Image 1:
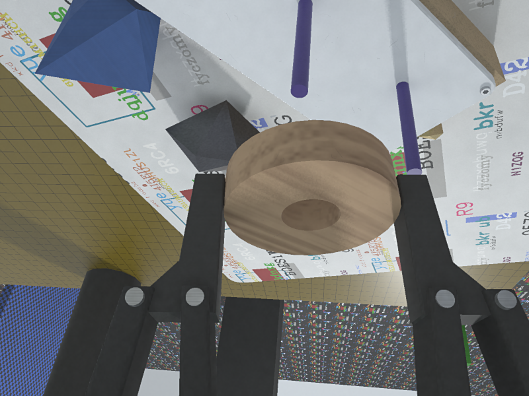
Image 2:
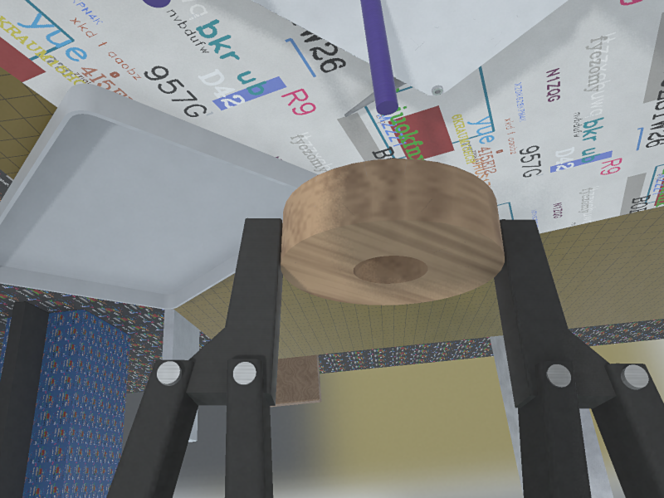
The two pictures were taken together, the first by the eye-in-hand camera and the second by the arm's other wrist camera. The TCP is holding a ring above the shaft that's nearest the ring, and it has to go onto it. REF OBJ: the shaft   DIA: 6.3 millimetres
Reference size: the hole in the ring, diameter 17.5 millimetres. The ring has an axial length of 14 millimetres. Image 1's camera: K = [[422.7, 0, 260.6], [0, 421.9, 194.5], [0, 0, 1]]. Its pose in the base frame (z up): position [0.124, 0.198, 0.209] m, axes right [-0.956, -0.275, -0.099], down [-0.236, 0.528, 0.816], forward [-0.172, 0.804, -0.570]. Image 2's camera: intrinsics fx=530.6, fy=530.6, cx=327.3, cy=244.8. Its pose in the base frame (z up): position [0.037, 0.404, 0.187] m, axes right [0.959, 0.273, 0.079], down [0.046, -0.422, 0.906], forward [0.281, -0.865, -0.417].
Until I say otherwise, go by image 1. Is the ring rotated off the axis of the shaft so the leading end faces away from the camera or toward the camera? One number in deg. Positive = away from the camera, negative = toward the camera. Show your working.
Leading end at (308, 177)
10 mm back along its center line: (310, 203)
If it were straight, that would be at (307, 203)
The difference has a component of 0.1 px away from the camera
At about 1.85 px/mm, that's 0.1 / 1.85 = 0.1 mm
Its rear end leans asin(0.1 / 10) = 1° that way, so its leading end points toward the camera
Answer: -1

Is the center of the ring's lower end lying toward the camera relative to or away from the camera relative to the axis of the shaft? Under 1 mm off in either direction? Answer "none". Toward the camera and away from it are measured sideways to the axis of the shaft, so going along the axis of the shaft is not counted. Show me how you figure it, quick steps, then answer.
Image 1: leading end at (308, 177), shaft at (299, 91)
Image 2: leading end at (387, 217), shaft at (387, 108)
Let g be the gap along the axis, d the offset away from image 1's camera, and s the offset to the right in image 1
s ≈ 4.6 mm
In image 1 it looks 26.3 mm out along the axis: 0.66 g + 0.75 d - 0.02 s = 26.3
In image 2 it looks 25.8 mm out along the axis: 0.79 g - 0.61 d - 0.1 s = 25.8
Solving: g = 36.0 mm, d = 3.5 mm
Answer: Away

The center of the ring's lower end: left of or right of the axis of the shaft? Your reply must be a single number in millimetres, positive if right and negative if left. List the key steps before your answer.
Leading end at (308, 177), shaft at (299, 91)
Gap along the axis ≈ 36.1 mm
Pushed straight on, it lands at (311, 99)
Its miss has a component of 12.8 px right
Scale that way ≈ 2.77 px/mm
Offset = 12.8 / 2.77 = 4.6 mm
Answer: +4.6

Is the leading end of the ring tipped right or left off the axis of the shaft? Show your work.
Leading end at (308, 177)
10 mm back along its center line: (310, 203)
If it were straight, that would be at (307, 203)
The difference has a component of 2.9 px right
At about 3.32 px/mm, that's 2.9 / 3.32 = 0.9 mm
Its rear end leans asin(0.9 / 10) = 5° that way, so its leading end points left
Answer: Left
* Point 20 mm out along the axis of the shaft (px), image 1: (296, 132)
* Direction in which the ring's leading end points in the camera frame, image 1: [0.01, -0.82, 0.57]
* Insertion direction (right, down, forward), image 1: [0.10, -0.82, 0.57]
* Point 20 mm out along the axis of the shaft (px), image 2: (396, 168)
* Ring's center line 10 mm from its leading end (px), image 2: (389, 254)
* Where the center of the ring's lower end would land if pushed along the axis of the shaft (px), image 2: (371, 101)

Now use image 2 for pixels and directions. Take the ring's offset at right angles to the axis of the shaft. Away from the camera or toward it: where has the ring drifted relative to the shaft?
Toward it

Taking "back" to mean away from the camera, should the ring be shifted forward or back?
back

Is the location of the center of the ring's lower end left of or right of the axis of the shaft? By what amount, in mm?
4.1 mm left
